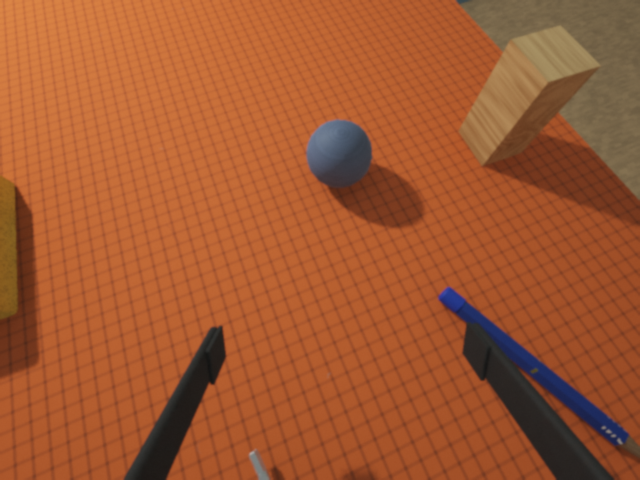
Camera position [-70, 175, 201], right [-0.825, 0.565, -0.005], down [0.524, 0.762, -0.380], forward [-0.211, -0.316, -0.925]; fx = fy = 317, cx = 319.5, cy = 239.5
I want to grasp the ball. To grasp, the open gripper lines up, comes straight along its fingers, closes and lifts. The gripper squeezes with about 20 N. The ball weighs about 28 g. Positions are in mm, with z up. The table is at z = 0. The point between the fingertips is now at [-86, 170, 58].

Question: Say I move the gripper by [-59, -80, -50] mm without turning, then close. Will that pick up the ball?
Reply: No.

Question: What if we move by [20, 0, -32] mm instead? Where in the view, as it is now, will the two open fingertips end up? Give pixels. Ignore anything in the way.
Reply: [208, 369] and [409, 366]

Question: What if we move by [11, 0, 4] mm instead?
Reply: [199, 355] and [449, 351]
